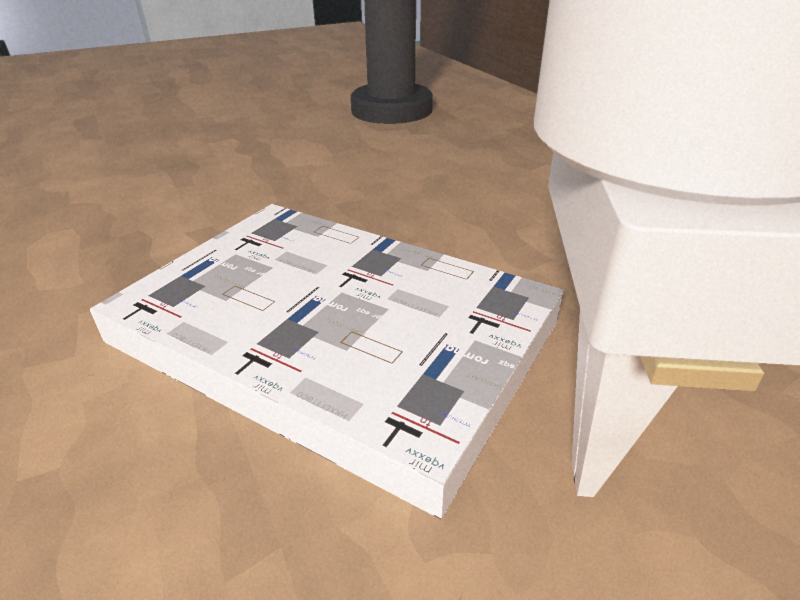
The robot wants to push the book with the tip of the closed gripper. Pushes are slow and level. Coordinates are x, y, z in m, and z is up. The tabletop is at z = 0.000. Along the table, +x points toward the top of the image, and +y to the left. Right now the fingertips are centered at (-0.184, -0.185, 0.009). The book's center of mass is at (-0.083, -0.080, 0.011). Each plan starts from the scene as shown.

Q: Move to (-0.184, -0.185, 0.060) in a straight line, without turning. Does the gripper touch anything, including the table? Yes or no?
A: No

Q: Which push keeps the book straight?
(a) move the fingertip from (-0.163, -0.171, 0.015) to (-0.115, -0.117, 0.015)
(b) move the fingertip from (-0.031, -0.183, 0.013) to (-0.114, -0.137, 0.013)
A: (a)

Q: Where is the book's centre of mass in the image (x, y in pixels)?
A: (331, 316)

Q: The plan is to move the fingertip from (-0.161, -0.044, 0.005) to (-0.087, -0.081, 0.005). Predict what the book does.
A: It slides along with almost no turn.

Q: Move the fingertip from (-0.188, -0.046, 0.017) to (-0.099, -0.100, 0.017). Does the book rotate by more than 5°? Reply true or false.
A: true

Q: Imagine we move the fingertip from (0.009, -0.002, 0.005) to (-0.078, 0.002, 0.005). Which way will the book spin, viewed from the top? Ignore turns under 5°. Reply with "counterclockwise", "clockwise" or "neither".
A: counterclockwise

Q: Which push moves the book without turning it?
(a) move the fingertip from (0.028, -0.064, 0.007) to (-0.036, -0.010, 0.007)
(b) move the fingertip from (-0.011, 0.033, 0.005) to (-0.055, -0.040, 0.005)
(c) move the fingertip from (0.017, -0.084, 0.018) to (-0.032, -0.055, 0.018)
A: (b)

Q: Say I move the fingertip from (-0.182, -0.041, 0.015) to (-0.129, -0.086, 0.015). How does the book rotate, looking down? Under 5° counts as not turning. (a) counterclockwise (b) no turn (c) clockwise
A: a

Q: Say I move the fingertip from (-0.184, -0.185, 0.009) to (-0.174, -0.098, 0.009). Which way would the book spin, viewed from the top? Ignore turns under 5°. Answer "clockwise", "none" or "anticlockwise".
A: clockwise

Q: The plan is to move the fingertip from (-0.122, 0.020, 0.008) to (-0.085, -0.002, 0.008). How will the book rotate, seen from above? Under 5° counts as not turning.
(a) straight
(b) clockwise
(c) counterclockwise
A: b

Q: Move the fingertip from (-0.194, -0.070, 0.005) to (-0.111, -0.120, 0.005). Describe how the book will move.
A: It slides, and turns counterclockwise by about 30° (seen from above).
